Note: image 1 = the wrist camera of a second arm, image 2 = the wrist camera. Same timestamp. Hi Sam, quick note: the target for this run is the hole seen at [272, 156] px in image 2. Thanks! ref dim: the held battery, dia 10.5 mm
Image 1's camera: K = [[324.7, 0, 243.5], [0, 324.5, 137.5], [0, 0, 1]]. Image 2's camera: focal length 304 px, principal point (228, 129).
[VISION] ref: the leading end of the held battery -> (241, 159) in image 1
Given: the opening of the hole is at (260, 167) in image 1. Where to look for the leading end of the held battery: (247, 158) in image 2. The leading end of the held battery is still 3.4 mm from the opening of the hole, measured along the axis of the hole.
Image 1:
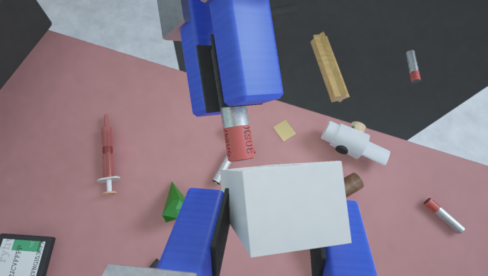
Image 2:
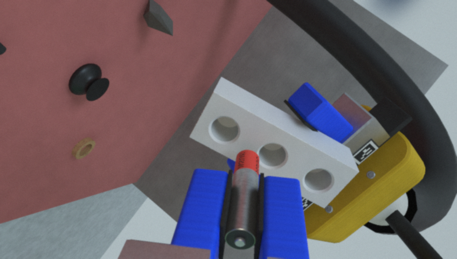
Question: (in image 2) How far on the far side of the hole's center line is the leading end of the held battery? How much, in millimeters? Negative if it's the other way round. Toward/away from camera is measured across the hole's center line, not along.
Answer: 0

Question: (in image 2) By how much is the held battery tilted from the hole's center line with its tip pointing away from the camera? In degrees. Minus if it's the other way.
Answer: -5

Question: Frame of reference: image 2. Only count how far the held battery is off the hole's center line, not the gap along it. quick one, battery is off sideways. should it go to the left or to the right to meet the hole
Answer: to the right

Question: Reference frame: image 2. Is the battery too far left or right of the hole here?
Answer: left

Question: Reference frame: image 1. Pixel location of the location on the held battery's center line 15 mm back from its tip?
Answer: (235, 121)

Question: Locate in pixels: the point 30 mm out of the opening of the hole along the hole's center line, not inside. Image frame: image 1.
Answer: (251, 85)

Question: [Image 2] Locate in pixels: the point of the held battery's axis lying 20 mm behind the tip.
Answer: (244, 189)

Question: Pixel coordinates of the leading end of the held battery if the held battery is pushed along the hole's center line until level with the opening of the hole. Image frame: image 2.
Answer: (248, 154)

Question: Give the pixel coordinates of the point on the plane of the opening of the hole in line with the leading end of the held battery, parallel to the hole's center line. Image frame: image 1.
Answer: (242, 168)
